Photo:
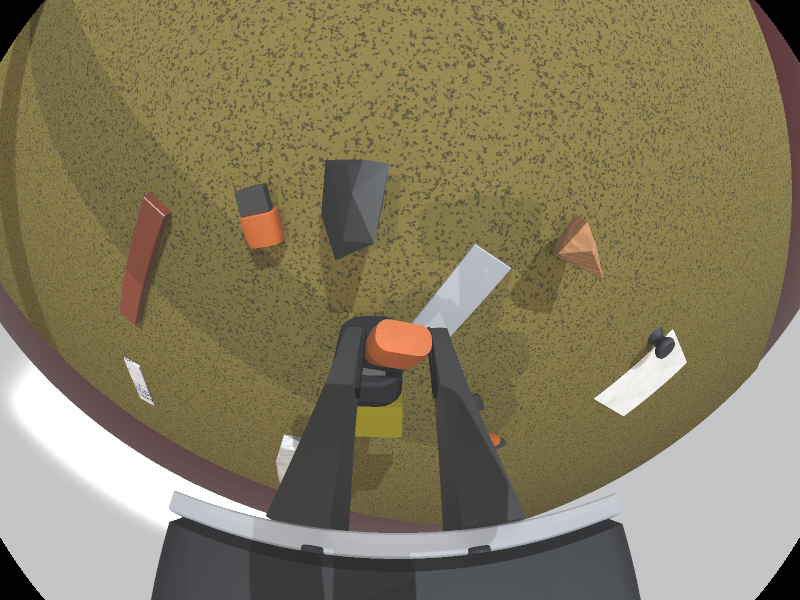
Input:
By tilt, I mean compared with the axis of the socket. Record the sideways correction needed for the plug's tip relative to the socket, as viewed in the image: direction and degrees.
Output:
Right, 13°
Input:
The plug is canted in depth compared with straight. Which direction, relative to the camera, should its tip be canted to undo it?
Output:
Toward the camera
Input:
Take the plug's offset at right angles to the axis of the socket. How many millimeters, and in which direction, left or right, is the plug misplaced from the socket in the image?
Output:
8 mm, right
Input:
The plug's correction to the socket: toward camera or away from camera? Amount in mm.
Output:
Away from camera, 5 mm.
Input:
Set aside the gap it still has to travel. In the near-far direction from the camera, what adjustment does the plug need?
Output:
Move it farther from the camera.
